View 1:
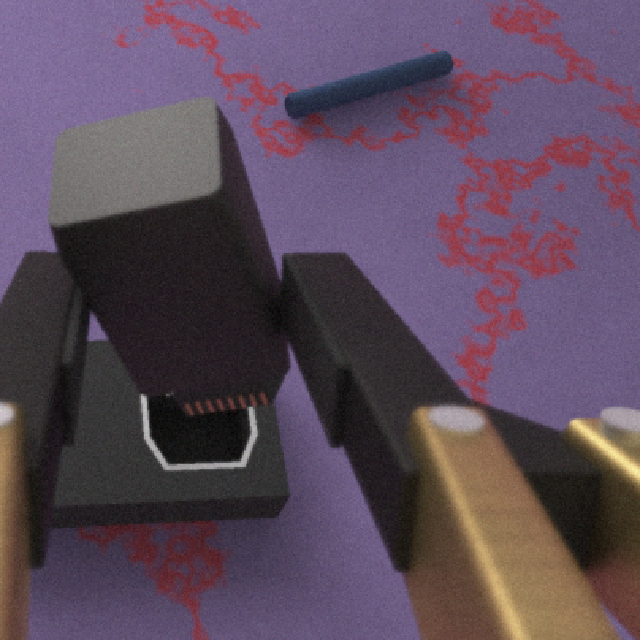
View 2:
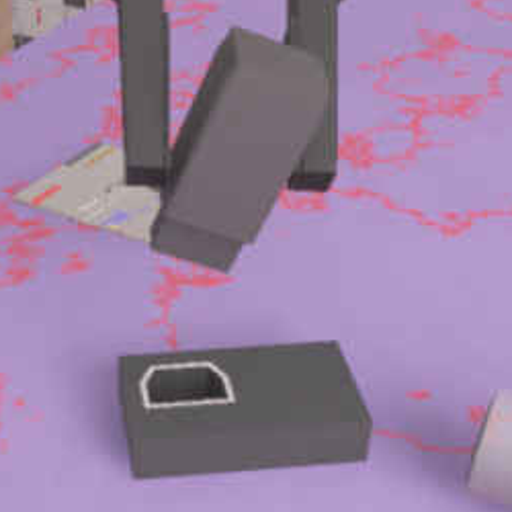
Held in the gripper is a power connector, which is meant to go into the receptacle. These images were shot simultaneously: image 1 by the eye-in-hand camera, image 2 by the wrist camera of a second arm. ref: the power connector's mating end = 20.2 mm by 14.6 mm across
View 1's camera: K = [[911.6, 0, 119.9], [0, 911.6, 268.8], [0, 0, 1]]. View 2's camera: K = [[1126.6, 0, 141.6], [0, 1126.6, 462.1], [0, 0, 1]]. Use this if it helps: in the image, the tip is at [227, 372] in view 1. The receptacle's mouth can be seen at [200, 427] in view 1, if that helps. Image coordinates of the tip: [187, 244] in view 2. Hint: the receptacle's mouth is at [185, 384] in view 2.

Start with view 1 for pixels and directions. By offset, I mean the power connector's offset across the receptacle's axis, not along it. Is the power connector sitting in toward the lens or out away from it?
in
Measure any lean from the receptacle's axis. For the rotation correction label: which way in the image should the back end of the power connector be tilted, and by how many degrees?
Right, 22°
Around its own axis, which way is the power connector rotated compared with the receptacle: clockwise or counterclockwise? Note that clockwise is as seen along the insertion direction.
Clockwise
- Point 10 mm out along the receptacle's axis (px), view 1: [206, 407]
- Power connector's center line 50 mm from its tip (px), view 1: [135, 165]
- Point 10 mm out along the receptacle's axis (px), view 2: [186, 353]
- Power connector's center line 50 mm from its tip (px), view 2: [278, 63]
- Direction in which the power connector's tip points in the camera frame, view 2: [-0.36, 0.65, 0.67]
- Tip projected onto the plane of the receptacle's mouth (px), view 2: [183, 369]
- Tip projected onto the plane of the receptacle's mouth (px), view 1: [200, 458]
